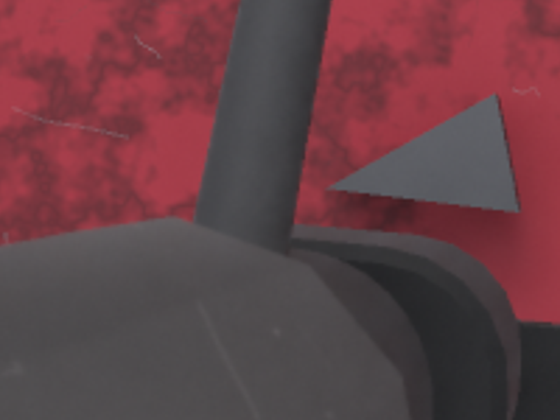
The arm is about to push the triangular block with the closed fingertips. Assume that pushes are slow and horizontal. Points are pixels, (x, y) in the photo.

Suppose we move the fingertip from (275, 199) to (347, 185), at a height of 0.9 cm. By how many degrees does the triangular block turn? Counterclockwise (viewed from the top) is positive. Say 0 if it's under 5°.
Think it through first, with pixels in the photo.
In the photo, it goes mostly right.
The center of mass is at (450, 164).
The push's line passes through the center of mass.
Pushing right, through the center of mass, slides it with almost no turn.
Answer: 0
